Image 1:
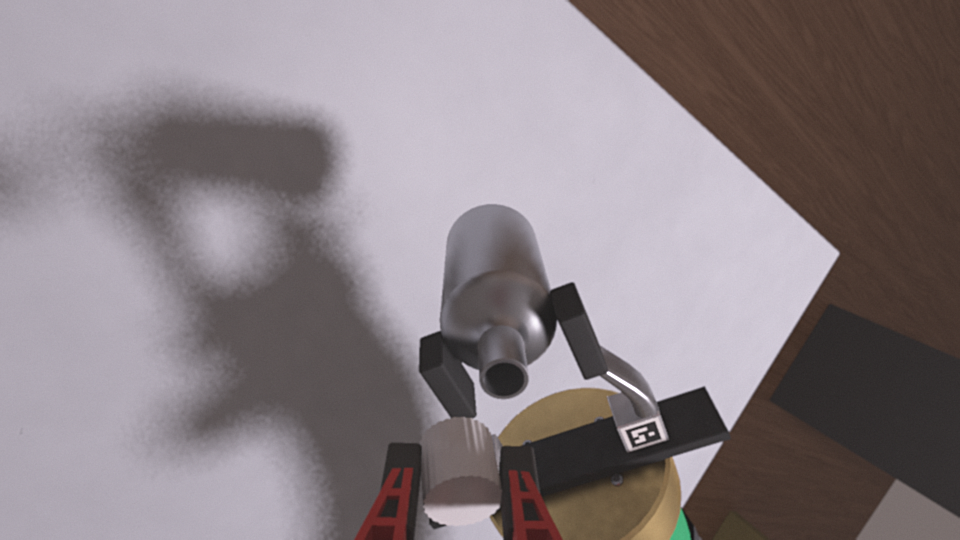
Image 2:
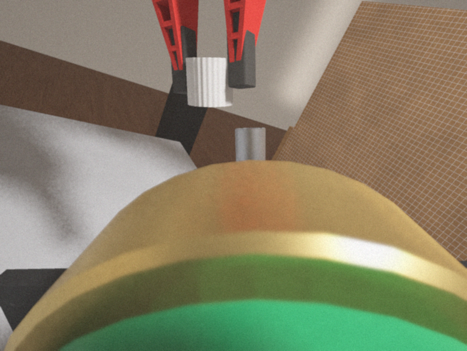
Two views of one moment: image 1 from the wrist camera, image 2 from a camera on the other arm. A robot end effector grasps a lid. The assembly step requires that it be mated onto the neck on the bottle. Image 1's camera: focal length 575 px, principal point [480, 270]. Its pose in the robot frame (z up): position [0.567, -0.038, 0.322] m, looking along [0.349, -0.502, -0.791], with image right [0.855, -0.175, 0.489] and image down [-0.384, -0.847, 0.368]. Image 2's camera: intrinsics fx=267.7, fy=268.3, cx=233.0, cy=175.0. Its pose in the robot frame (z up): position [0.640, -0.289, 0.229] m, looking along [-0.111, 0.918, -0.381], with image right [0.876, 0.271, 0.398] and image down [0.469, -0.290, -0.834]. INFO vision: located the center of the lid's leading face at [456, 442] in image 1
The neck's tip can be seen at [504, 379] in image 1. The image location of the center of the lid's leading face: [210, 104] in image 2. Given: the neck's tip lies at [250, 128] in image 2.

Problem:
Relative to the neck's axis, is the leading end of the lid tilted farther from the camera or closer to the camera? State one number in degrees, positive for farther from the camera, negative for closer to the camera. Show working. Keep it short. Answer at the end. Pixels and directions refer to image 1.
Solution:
If it were straight, the lid would be seen about 42° from end-on
It's seen about 50° from end-on
Its back end leans 50 - 42 = 8° farther from the camera, so its leading end points closer to the camera
Answer: -8
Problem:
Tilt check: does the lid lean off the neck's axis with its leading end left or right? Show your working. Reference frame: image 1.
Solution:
Leading end at [456, 442]
10 mm back along its center line: [459, 470]
If it were straight, that would be at [455, 467]
The difference has a component of 4.0 px right
At about 3.6 px/mm, that's 4.0 / 3.6 = 1.1 mm
Its back end leans asin(1.1 / 10) = 6° that way, so its leading end points left
Answer: Left
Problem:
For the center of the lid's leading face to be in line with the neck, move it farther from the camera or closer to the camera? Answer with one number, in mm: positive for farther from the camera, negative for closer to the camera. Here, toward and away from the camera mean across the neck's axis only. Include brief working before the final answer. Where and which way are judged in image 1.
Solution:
Image 1: leading end at [456, 442], neck at [504, 379]
Image 2: leading end at [210, 104], neck at [250, 128]
Let g be the gap along the axis, d the offset away from image 1's camera, and s the offset to the right in image 1
s ≈ -14.8 mm
In image 1 it looks 16.7 mm out along the axis: 0.59 g + 0.81 d + 0.06 s = 16.7
In image 2 it looks 11.8 mm out along the axis: 1.0 g - 0.03 d - 0.01 s = 11.8
Solving: g = 12.0 mm, d = 12.9 mm
Answer: -12.9
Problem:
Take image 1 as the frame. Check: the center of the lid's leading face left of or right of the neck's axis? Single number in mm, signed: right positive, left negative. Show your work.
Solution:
Leading end at [456, 442], neck at [504, 379]
Gap along the axis ≈ 12.0 mm
Pushed straight on, it lands at [456, 415]
Its miss has a component of 48.3 px left
Scale that way ≈ 3.26 px/mm
Offset = 48.3 / 3.26 = 14.8 mm
Answer: -14.8
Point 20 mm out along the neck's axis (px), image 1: [508, 423]
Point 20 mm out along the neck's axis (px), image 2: [249, 86]
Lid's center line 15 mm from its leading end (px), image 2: [209, 70]
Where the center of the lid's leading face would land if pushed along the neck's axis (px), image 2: [211, 129]
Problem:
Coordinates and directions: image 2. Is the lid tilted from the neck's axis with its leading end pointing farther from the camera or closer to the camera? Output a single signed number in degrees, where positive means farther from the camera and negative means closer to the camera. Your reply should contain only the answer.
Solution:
10
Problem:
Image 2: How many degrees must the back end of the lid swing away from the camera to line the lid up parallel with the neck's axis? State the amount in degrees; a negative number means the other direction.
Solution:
10
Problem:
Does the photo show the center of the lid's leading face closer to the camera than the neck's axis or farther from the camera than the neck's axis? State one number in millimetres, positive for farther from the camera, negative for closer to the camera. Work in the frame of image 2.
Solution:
-5.5
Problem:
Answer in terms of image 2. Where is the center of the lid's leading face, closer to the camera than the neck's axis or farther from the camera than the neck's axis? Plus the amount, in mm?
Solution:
Closer, 5.5 mm
